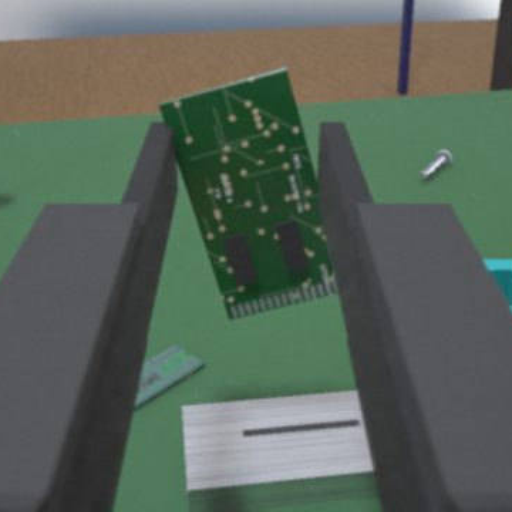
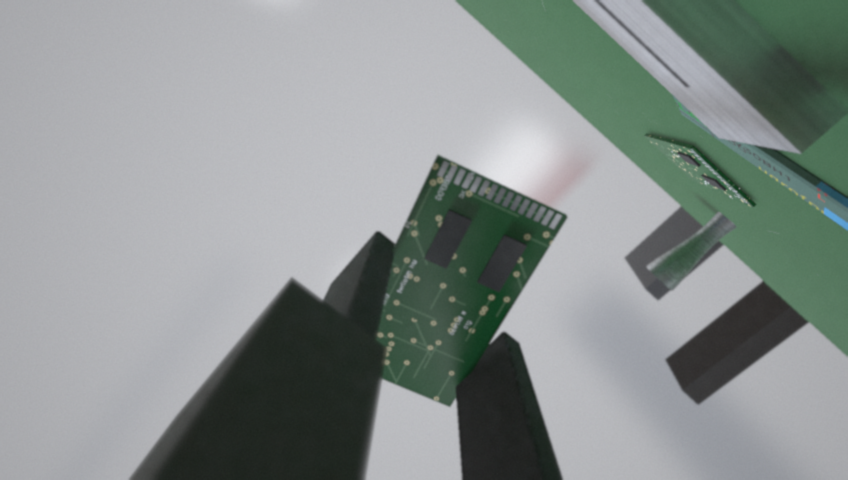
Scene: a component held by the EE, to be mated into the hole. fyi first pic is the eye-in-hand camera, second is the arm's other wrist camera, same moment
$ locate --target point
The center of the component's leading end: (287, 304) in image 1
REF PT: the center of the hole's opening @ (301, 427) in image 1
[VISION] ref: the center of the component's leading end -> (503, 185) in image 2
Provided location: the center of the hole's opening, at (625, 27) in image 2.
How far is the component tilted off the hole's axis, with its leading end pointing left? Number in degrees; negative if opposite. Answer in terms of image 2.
14
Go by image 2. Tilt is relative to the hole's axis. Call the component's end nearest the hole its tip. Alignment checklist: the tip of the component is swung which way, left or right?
left
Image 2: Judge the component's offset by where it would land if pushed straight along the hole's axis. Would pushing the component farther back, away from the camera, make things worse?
Yes
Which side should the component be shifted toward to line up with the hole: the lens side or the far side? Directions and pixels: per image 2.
the lens side
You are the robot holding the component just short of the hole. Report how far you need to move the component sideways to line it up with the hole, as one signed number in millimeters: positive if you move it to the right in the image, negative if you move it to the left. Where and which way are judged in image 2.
-3.6 mm
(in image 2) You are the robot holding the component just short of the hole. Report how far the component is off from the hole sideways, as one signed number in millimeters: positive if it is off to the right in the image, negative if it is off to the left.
+3.6 mm
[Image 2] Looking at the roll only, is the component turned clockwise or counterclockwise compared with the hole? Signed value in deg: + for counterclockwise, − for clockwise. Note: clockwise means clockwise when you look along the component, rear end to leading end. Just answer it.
-7
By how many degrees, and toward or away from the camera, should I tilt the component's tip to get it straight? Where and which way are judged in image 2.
6 degrees, away from the camera.
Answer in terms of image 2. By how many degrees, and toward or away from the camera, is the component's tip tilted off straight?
6 degrees, toward the camera.
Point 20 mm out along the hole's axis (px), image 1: (303, 368)
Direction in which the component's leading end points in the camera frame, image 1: [0.27, 0.92, 0.29]
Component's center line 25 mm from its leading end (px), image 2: (454, 275)
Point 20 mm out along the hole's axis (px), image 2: (550, 109)
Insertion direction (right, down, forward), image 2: [0.64, -0.70, -0.30]
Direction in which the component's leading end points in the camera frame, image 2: [0.41, -0.83, -0.39]
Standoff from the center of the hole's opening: 38.3 mm
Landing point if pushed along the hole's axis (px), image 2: (635, 43)
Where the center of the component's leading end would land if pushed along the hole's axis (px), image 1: (285, 420)
